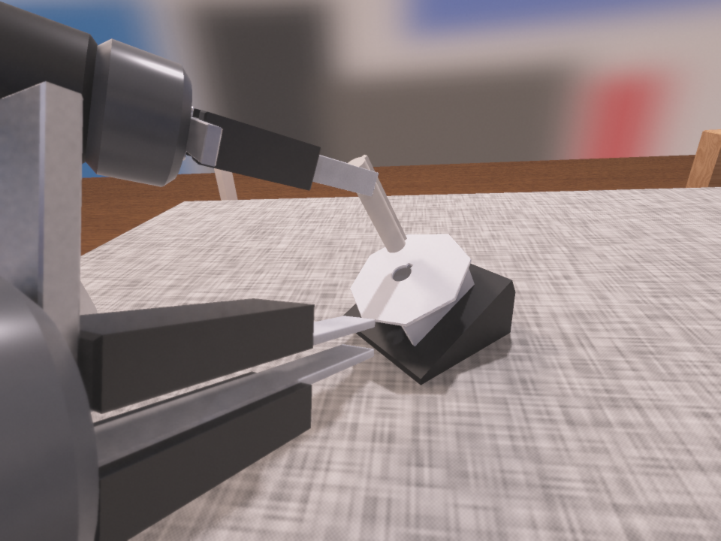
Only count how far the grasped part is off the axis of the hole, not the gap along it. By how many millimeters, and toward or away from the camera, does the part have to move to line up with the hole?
13.1 mm toward the camera.
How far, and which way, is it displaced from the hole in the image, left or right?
6.1 mm right
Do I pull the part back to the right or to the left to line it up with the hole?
left
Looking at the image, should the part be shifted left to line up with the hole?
Yes
